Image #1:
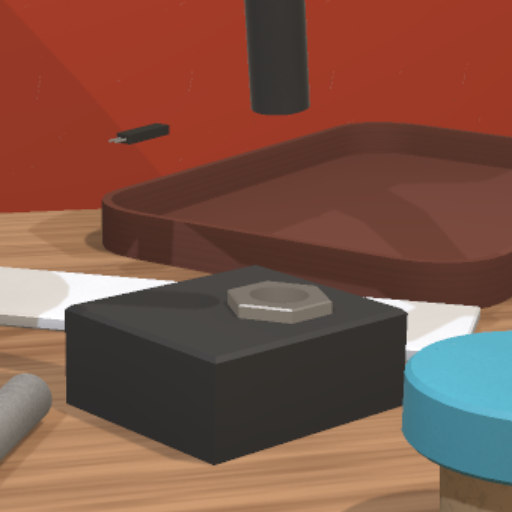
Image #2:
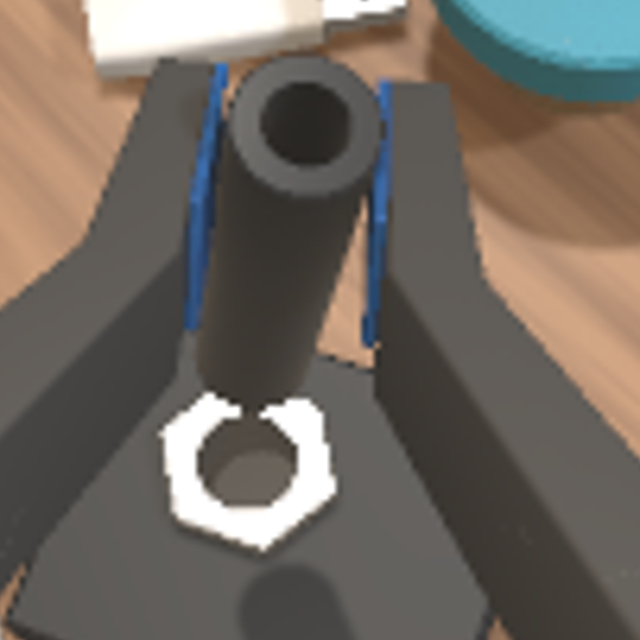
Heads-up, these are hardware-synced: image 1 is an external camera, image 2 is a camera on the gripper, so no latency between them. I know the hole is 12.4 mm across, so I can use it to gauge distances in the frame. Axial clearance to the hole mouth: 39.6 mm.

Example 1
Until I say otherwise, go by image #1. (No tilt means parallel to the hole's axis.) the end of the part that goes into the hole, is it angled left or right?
right
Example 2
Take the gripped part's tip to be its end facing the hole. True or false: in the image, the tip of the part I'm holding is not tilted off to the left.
True
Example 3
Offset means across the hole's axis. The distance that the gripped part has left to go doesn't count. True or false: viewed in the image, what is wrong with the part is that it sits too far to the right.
False
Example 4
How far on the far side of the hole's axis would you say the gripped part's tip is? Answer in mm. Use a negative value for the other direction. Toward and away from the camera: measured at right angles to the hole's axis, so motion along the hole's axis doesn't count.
-4.0
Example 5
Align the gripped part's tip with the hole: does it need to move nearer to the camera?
no
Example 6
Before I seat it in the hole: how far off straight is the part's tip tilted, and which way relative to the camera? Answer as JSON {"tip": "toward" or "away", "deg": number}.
{"tip": "away", "deg": 7}
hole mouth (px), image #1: (279, 294)
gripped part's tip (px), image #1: (280, 106)
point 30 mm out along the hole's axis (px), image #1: (283, 151)
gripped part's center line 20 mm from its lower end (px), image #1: (274, 5)
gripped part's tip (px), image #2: (252, 356)
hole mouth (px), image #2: (247, 461)
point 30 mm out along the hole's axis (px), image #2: (222, 392)
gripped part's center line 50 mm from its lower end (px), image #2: (294, 176)
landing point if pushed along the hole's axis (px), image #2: (280, 452)
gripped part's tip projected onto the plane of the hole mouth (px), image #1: (275, 300)
